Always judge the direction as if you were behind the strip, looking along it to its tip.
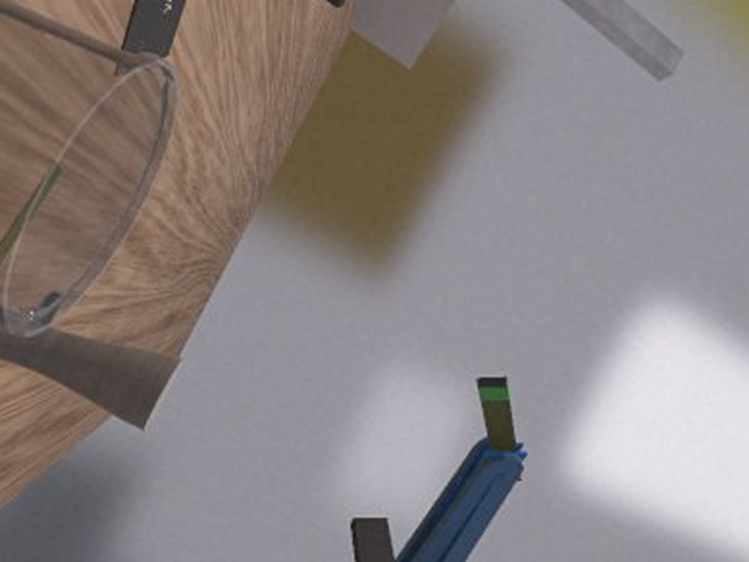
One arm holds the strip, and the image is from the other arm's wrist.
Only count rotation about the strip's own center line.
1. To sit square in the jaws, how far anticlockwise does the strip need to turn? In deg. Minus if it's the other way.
-20
